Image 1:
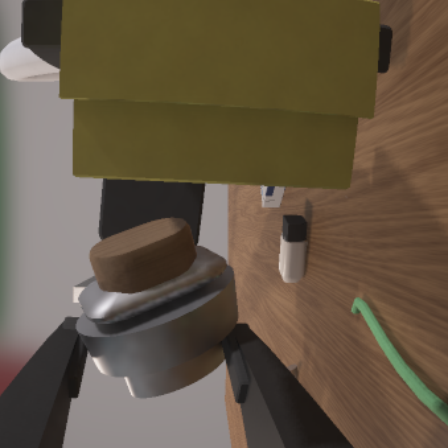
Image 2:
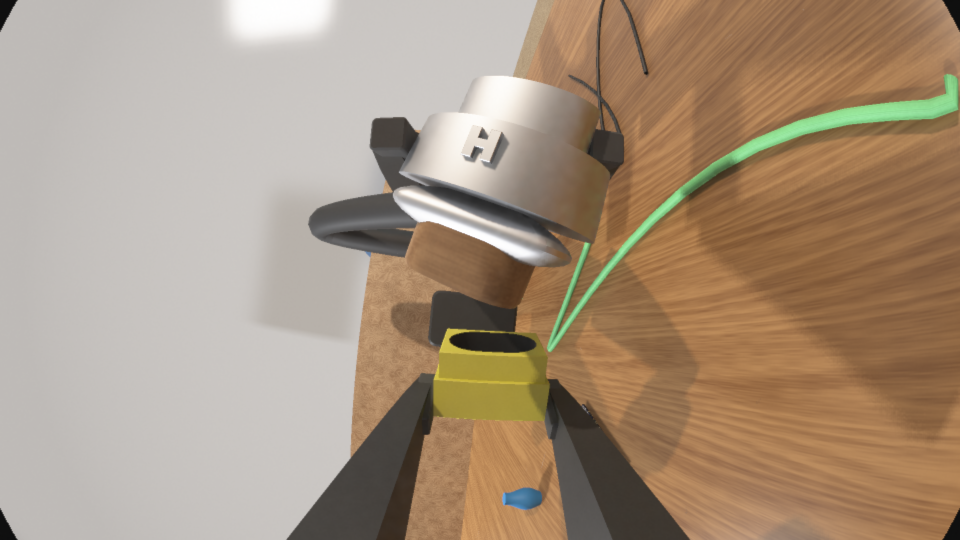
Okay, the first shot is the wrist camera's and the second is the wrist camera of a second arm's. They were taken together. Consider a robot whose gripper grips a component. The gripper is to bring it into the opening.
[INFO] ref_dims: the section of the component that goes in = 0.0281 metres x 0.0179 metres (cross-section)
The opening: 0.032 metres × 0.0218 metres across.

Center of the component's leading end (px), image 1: (138, 236)
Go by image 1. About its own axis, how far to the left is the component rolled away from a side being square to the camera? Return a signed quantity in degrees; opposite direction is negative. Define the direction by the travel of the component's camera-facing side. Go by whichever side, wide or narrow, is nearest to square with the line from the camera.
-14
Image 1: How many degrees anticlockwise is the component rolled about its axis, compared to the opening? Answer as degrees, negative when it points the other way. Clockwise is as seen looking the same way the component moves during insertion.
-21
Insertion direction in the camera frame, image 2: [-0.05, 0.99, 0.13]
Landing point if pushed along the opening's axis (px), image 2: (455, 397)
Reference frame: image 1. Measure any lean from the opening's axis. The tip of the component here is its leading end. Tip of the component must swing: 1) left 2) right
2
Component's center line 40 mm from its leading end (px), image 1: (174, 357)
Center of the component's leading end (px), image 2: (459, 283)
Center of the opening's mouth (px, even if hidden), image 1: (205, 164)
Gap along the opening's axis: 28.1 mm
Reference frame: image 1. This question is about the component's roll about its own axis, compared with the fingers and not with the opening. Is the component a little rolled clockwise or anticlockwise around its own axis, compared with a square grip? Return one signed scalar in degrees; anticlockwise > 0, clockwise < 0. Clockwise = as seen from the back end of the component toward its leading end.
-20
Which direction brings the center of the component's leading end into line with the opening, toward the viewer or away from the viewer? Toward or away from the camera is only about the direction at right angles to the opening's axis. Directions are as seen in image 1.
Toward
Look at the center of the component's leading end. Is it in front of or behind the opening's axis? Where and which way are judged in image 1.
Behind
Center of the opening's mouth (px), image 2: (492, 341)
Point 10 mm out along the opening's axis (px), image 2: (494, 315)
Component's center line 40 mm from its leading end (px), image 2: (524, 118)
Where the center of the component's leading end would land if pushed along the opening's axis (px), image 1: (142, 129)
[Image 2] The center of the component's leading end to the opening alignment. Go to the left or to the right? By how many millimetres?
Right, 9.9 mm
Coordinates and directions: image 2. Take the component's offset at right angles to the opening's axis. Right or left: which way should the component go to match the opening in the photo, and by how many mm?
Right, 9.9 mm
